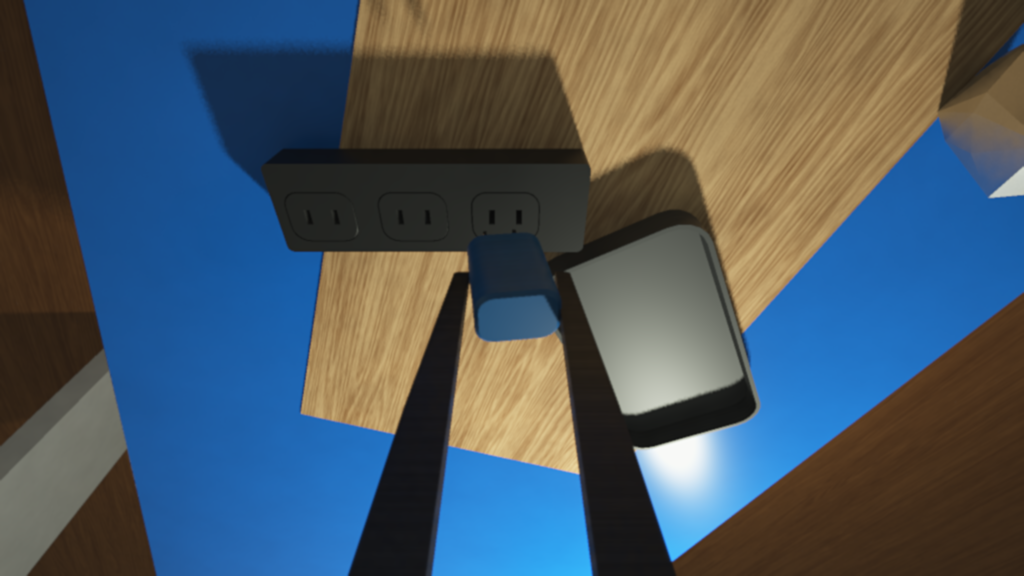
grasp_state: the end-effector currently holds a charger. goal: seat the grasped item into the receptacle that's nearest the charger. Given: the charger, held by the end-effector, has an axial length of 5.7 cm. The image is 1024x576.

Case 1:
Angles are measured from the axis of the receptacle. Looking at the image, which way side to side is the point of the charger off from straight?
Left

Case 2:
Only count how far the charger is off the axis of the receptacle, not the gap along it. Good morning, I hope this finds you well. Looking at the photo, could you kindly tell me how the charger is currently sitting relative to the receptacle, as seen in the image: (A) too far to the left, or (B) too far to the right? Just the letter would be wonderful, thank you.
A

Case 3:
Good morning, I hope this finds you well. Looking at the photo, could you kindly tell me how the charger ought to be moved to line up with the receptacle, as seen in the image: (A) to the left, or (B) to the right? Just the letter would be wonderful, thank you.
B
